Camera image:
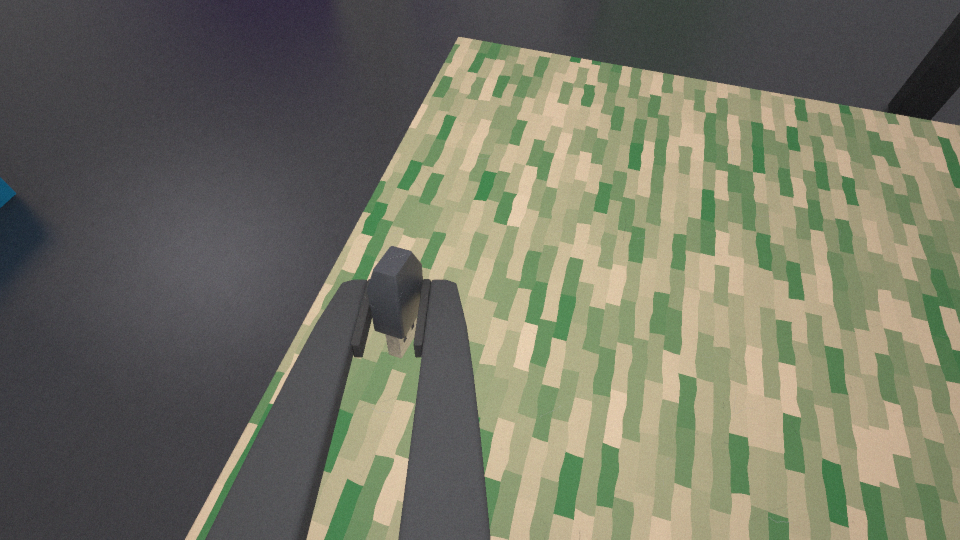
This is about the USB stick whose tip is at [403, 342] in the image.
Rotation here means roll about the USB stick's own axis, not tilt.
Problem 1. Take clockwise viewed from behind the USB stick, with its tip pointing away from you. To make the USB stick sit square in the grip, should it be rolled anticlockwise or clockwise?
Anticlockwise
